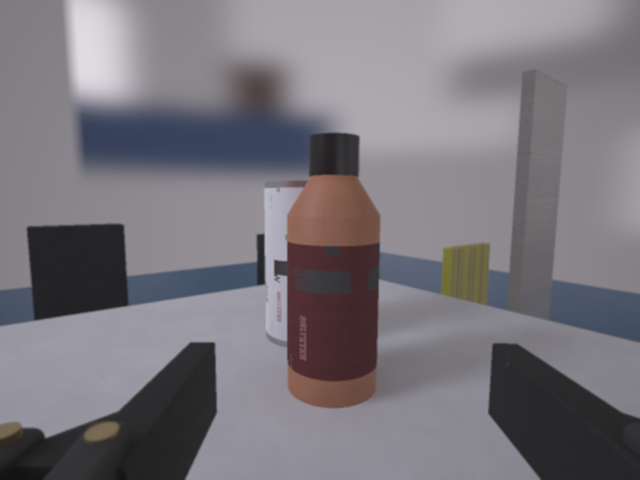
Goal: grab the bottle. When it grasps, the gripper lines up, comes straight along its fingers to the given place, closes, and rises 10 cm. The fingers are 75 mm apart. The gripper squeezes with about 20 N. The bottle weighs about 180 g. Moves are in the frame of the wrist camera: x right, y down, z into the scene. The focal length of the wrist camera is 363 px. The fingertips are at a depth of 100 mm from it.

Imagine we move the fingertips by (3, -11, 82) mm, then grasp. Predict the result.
The fingers miss it, and close on air.

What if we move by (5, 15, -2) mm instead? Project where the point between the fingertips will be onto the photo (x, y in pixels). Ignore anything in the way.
(374, 438)

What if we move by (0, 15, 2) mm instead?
(352, 432)
